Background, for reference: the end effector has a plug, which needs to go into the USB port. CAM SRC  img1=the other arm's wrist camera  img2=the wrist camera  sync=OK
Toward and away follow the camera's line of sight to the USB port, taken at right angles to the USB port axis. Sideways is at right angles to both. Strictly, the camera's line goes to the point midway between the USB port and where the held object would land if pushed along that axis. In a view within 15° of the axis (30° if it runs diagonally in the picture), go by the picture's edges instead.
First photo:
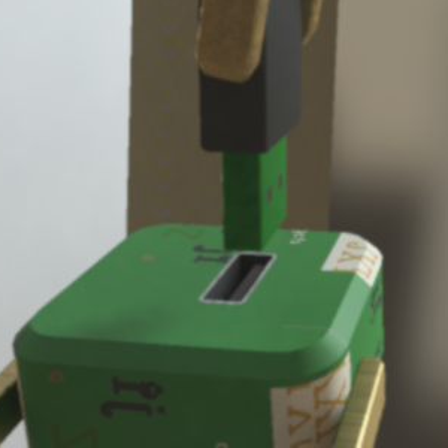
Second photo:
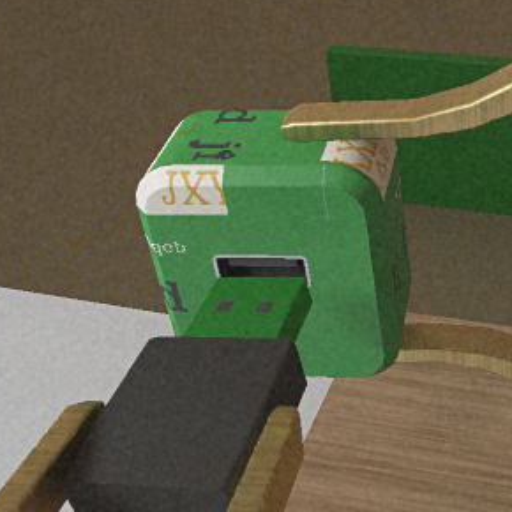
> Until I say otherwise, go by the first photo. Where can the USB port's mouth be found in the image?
(240, 276)
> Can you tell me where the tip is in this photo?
(256, 233)
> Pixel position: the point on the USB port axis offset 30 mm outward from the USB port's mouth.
(224, 44)
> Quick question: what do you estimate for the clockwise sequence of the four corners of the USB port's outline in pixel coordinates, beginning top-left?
(239, 253), (274, 255), (240, 302), (201, 300)
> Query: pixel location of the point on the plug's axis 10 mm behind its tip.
(255, 152)
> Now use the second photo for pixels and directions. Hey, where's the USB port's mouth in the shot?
(262, 271)
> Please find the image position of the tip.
(265, 289)
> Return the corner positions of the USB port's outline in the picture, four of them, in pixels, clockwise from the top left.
(215, 257), (303, 258), (308, 285), (221, 284)
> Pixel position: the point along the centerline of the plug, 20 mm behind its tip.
(200, 413)
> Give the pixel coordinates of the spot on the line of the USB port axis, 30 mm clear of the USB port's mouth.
(186, 458)
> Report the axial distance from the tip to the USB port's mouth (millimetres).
7.7
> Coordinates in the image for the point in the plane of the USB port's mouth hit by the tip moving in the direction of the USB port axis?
(281, 250)
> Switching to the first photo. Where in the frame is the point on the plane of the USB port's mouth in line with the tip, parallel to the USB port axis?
(260, 291)
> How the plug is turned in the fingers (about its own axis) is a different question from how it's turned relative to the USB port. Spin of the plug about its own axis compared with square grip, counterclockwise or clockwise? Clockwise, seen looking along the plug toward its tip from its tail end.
Counterclockwise
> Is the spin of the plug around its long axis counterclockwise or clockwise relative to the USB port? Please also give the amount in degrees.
5° counterclockwise
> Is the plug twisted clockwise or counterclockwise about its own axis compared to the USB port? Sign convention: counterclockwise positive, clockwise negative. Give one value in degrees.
5
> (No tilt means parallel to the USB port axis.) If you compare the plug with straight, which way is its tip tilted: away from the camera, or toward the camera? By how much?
Toward the camera, 4 degrees
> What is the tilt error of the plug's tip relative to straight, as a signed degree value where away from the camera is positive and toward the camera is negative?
-4°
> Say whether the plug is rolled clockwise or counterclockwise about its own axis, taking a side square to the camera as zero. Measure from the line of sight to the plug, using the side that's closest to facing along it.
Clockwise
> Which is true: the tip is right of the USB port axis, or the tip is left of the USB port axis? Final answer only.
Right
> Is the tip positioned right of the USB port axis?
Yes
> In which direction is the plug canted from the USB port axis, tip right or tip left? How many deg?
3° left
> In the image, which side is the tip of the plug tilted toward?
Left
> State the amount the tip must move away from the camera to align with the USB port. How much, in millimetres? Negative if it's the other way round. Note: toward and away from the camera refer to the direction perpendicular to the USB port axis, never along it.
4.5
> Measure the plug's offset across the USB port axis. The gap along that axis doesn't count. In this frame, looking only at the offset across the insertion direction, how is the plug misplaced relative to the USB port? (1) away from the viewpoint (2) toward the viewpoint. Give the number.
2
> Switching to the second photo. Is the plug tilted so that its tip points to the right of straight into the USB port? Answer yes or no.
yes
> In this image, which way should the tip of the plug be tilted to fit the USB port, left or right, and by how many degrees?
Left, 5 degrees
